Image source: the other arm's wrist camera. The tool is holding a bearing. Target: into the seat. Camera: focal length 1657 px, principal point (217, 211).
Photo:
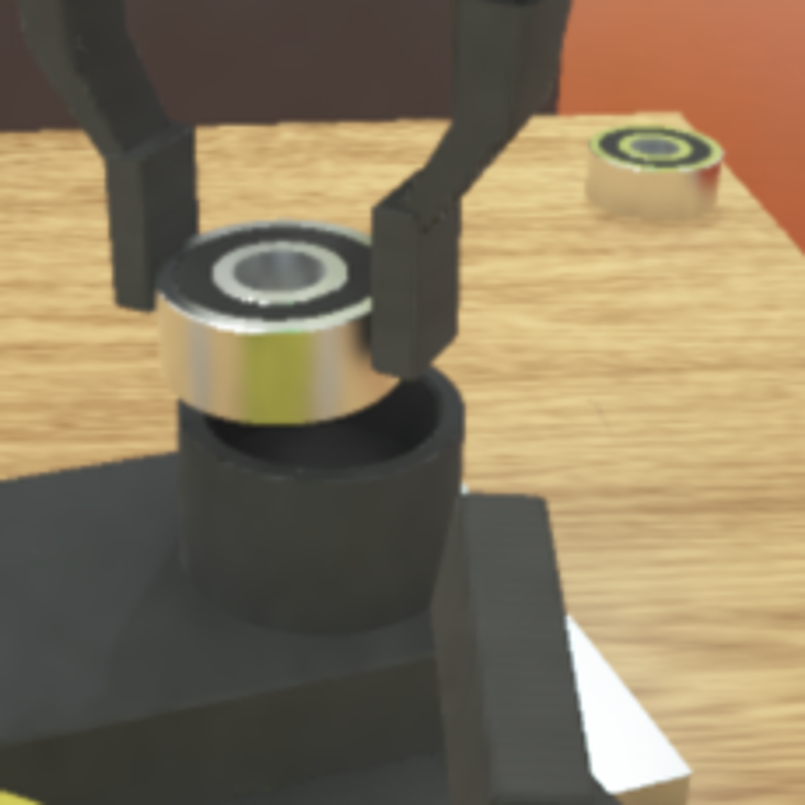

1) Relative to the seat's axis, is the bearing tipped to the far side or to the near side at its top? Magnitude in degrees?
Near side, 1 degree
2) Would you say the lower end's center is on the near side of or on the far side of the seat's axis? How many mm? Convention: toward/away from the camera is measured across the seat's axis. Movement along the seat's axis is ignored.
Near side, 9 mm
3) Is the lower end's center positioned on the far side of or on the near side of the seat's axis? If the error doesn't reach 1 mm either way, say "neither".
Near side
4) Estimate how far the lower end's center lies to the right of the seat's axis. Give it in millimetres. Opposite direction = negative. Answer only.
-7
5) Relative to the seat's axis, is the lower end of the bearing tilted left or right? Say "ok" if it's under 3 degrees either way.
ok
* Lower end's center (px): (281, 359)
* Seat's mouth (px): (320, 402)
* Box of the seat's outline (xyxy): [203, 346, 439, 466]
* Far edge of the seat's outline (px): (319, 346)
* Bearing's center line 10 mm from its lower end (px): (280, 306)
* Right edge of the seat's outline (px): (439, 404)
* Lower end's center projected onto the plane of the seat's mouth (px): (281, 427)
